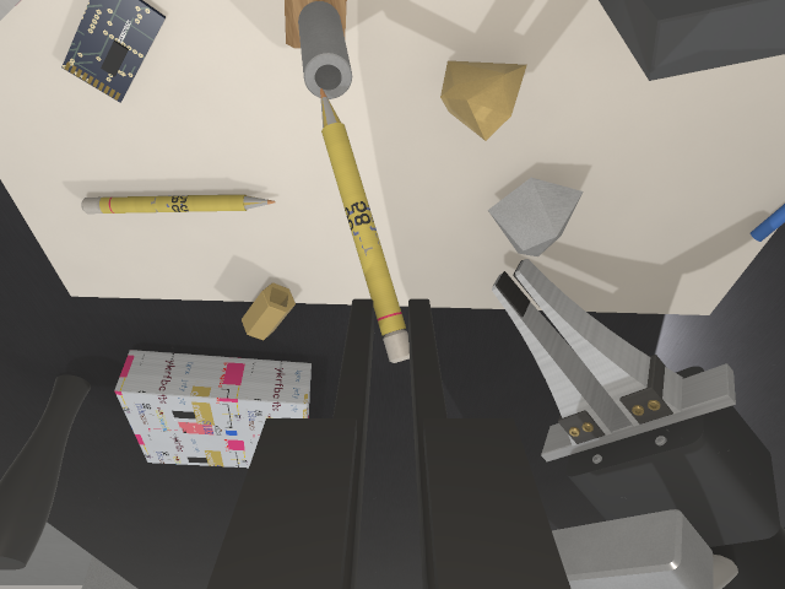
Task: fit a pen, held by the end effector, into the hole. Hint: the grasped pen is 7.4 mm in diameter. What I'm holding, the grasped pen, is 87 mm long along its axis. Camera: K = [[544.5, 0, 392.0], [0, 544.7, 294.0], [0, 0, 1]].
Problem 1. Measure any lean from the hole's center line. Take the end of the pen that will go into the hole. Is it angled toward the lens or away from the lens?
Toward the lens
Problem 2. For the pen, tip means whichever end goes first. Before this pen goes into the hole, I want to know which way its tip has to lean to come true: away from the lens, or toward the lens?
Away from the lens
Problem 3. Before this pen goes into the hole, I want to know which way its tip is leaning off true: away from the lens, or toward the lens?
Toward the lens
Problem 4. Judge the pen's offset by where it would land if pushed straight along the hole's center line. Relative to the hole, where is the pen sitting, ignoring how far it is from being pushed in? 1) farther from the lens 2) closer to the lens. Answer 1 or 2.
1
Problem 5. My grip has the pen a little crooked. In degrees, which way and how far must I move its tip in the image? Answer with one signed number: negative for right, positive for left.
-8°
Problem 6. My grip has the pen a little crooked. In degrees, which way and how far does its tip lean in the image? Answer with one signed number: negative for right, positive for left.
8°
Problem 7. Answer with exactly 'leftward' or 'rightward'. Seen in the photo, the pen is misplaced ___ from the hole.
leftward
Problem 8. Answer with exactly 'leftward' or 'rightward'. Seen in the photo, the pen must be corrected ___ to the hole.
rightward
